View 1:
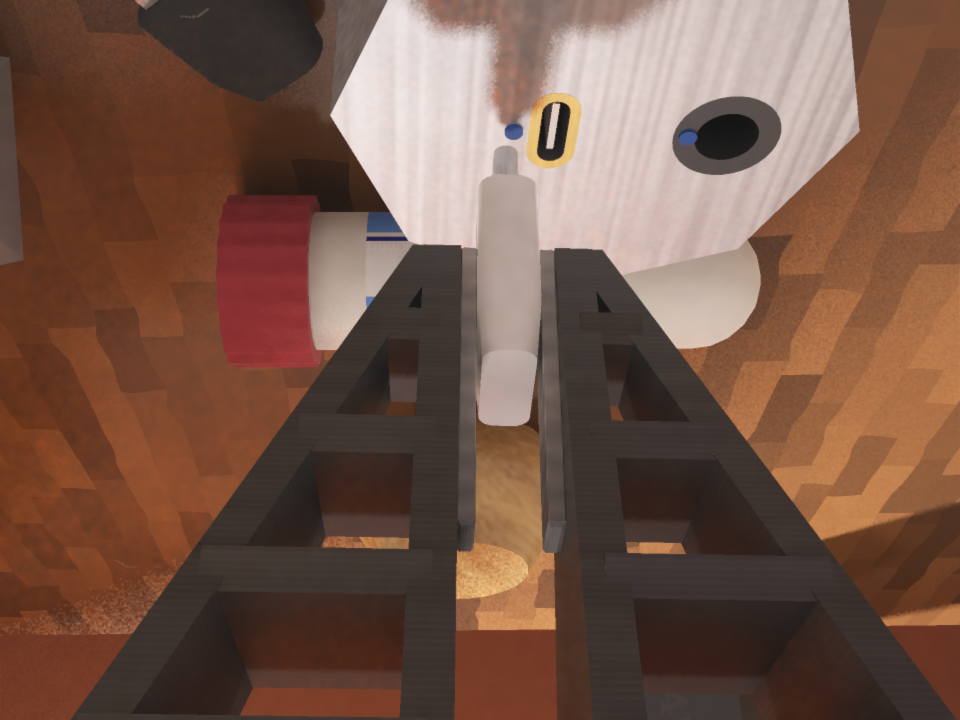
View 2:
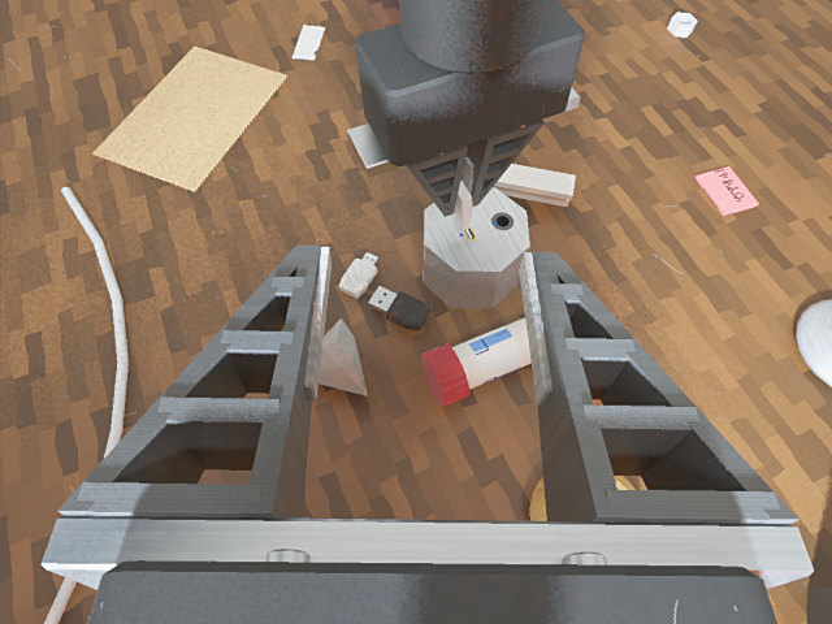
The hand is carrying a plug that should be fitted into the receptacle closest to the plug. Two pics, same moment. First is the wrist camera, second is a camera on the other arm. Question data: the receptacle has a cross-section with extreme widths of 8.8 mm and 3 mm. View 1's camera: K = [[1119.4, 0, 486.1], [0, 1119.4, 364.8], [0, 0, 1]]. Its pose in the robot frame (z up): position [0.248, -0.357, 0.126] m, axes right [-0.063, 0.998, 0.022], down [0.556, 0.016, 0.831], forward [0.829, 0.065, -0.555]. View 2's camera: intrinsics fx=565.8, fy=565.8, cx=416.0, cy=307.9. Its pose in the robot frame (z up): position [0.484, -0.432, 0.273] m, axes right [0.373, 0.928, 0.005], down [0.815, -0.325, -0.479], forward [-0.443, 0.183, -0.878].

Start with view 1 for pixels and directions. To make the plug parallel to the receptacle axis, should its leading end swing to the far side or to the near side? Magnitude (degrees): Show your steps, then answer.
Leading end at (504, 172)
20 mm back along its center line: (505, 325)
If it were straight, that would be at (510, 328)
The difference has a component of 3.3 px to the near side
At about 6.18 px/mm, that's 3.3 / 6.18 = 0.5 mm
Its tail end leans asin(0.5 / 20) = 1° that way, so its leading end points to the far side
So: near side, 1°
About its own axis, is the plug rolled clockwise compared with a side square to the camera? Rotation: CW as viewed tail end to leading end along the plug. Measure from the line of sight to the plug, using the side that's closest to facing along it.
yes
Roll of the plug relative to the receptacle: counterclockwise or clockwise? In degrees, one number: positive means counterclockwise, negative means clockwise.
1
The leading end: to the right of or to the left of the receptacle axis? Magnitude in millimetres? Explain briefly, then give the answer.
Leading end at (504, 172), receptacle at (553, 131)
Gap along the axis ≈ 6.5 mm
Pushed straight in, it lands at (502, 128)
Its miss has a component of 50.8 px left
Scale that way ≈ 9.26 px/mm
Offset = 50.8 / 9.26 = 5.5 mm
So: left, 5.5 mm
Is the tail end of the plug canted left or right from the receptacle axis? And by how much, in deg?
left, 1°
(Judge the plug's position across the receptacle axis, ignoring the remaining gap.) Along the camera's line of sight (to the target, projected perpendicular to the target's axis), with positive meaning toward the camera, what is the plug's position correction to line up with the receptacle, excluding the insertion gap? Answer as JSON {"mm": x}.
{"mm": -1.0}
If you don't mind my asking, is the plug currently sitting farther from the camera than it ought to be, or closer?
closer
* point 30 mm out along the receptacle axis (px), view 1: (571, 361)
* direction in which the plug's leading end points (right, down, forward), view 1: [0.00, -0.82, 0.58]
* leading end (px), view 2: (459, 227)
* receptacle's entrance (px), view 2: (469, 232)
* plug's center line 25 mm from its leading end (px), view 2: (461, 194)
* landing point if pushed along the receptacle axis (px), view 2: (458, 235)
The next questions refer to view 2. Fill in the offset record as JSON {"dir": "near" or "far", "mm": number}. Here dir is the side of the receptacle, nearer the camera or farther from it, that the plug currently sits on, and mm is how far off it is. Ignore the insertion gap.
{"dir": "near", "mm": 2.6}
